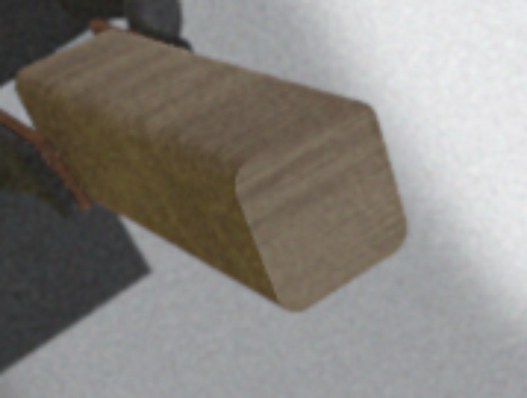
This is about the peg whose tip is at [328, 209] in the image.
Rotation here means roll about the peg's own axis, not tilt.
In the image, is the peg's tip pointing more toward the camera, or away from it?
Toward
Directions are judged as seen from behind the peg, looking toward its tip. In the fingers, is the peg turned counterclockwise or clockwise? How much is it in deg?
Counterclockwise, 9 degrees
